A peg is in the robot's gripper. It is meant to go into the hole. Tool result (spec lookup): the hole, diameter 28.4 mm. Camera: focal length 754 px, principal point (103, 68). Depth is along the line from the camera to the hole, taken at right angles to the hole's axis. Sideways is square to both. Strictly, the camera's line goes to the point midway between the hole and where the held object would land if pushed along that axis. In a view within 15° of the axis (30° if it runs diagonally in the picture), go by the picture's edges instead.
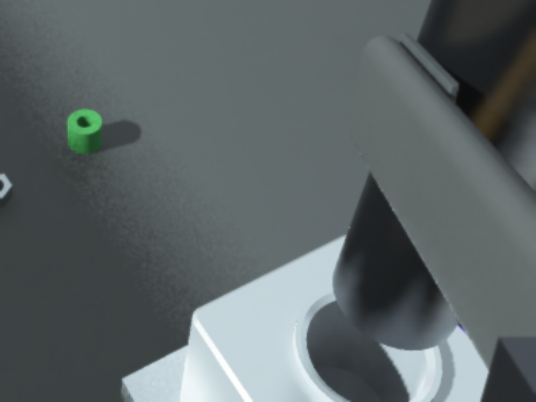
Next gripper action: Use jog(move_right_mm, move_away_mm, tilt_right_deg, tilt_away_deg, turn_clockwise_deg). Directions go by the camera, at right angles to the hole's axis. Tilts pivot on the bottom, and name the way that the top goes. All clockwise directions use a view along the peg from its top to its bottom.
jog(-0.3, 0.5, 0, 0, 0)

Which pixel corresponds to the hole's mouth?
(367, 347)

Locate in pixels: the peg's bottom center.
(392, 297)

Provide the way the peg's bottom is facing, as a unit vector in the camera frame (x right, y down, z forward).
[0.00, 0.74, 0.67]

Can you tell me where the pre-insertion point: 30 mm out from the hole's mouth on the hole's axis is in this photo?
(399, 277)

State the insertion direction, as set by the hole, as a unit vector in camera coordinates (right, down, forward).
[0.00, 0.74, 0.67]

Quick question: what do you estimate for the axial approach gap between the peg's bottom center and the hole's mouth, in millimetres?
23.2 mm

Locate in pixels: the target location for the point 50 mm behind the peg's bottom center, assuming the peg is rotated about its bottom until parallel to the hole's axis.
(465, 143)

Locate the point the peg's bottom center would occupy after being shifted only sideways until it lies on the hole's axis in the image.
(391, 295)

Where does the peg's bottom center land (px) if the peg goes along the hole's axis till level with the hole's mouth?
(367, 349)
